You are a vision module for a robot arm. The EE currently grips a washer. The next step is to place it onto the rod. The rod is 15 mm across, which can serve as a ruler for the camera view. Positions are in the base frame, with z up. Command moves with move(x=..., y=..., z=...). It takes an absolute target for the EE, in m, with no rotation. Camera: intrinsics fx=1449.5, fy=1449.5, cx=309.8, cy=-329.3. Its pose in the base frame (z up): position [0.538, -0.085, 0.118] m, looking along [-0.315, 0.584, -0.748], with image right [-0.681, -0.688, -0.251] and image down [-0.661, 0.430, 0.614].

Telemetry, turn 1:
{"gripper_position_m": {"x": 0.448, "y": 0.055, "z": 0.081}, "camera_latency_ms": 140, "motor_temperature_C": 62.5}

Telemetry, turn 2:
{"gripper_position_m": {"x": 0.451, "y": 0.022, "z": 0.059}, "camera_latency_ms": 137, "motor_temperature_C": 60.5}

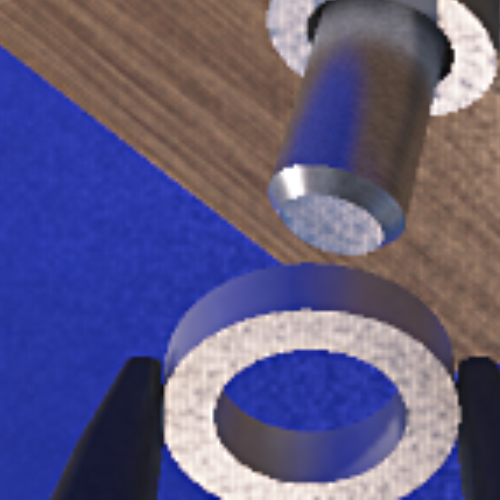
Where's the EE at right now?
{"x": 0.451, "y": 0.022, "z": 0.059}
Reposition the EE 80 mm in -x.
move(x=0.371, y=0.022, z=0.059)
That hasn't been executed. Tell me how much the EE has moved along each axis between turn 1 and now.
{"x": 0.003, "y": -0.033, "z": -0.022}
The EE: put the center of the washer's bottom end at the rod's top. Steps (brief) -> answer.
Now at {"x": 0.451, "y": 0.022, "z": 0.059}
Move by {"x": -0.001, "y": 0.003, "z": -0.016}
x: 0.451 - 0.001 = 0.450
y: 0.022 + 0.003 = 0.025
z: 0.059 - 0.016 = 0.043
Final answer: move(x=0.450, y=0.025, z=0.043)
